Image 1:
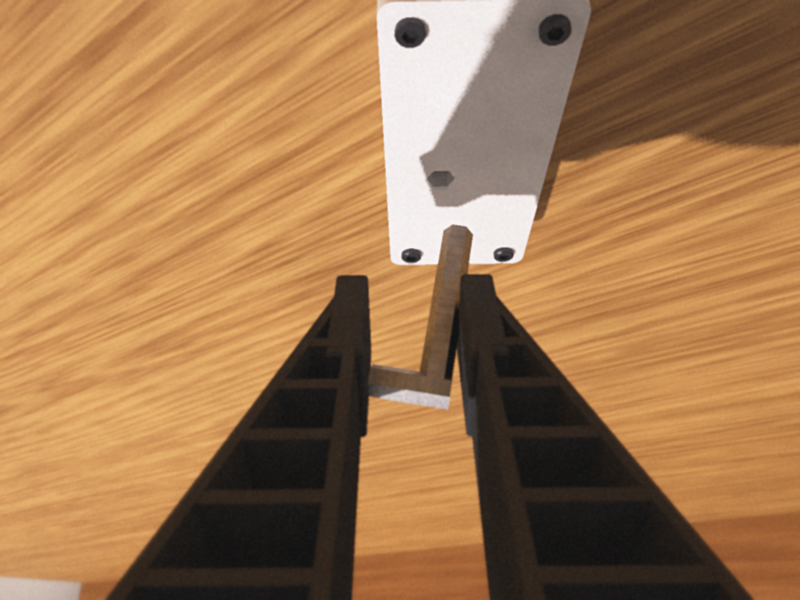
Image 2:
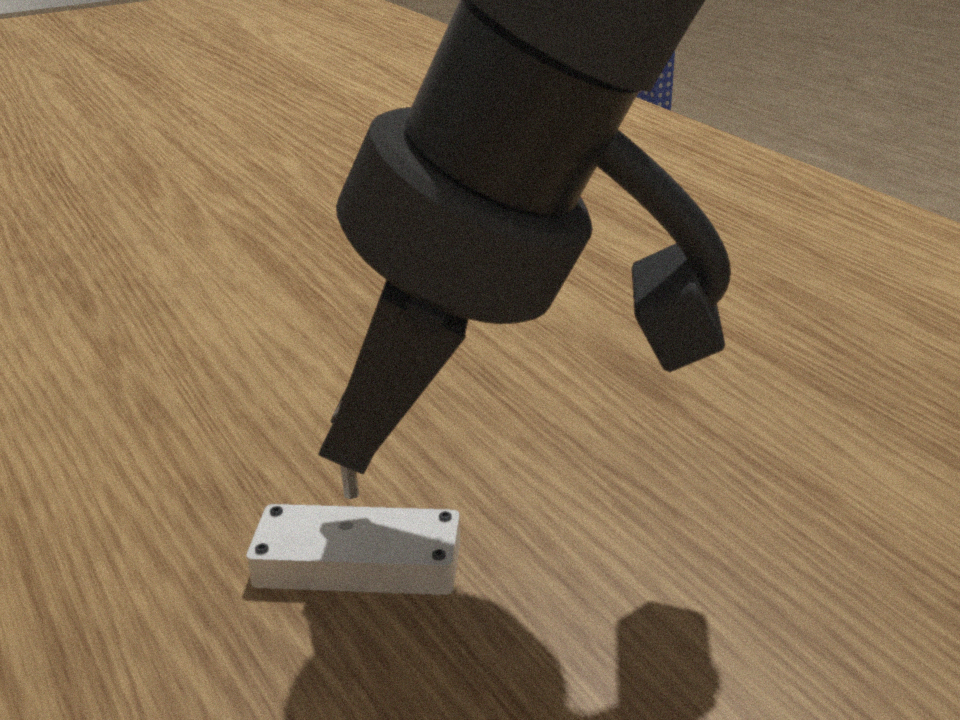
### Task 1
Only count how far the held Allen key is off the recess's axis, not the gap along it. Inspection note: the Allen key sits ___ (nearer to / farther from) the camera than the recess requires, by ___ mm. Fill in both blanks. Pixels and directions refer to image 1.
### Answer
Nearer to, 4.1 mm
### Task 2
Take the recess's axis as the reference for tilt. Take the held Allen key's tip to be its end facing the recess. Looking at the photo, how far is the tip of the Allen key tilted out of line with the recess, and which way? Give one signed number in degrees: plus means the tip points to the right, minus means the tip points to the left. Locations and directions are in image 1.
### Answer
11°
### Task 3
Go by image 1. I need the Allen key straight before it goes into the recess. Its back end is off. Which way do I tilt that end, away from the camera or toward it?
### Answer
Toward the camera.
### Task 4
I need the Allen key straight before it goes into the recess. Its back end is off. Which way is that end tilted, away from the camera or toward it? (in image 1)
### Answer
Away from the camera.
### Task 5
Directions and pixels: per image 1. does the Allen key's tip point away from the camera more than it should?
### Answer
no
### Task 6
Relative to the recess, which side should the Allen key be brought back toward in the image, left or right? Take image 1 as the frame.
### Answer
Left
